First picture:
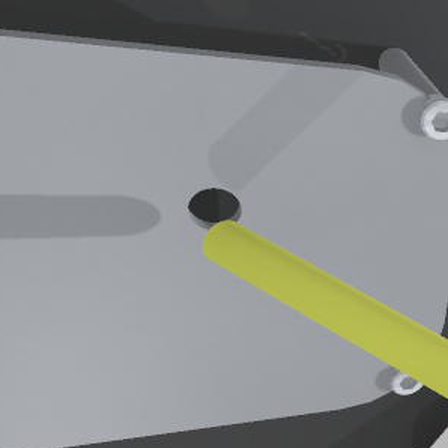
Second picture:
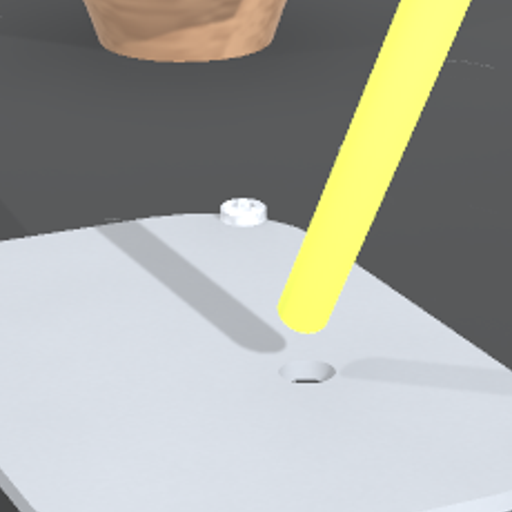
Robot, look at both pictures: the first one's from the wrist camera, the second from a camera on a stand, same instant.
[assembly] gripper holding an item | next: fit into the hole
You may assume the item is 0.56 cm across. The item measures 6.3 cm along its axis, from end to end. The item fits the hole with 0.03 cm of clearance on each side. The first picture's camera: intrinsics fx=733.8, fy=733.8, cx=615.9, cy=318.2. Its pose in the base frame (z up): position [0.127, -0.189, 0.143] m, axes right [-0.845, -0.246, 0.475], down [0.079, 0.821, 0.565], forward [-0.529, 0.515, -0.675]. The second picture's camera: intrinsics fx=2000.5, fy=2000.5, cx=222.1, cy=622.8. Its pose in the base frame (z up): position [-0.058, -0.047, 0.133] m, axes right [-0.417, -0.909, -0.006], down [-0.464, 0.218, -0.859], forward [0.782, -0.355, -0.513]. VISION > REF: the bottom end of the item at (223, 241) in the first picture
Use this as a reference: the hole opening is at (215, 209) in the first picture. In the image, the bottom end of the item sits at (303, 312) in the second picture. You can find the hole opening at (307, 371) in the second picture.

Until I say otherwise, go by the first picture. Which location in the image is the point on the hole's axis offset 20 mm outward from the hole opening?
(234, 292)
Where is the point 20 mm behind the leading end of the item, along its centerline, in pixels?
(341, 308)
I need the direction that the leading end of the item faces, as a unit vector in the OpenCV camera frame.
[-0.85, -0.43, 0.30]
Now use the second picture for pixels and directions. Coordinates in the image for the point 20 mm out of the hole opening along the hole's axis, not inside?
(310, 192)
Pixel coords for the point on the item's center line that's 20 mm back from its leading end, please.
(356, 186)
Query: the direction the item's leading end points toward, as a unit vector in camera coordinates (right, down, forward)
[-0.23, 0.48, 0.85]
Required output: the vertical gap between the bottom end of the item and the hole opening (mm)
7
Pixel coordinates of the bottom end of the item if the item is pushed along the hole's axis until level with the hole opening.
(302, 373)
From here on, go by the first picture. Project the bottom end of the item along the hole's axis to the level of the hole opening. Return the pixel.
(216, 214)
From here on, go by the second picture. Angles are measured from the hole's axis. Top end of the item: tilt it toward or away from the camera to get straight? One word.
away
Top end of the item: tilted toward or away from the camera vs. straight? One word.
toward
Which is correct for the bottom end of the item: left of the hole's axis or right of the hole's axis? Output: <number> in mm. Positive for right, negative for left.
-1
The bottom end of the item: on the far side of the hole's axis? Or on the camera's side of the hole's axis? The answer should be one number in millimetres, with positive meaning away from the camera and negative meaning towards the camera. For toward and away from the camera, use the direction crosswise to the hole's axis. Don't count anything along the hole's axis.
0
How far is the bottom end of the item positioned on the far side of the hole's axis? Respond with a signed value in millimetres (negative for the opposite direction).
0
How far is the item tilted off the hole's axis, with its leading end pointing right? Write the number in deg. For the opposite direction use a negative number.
-15
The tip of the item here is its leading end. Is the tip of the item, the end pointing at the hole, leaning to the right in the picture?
No
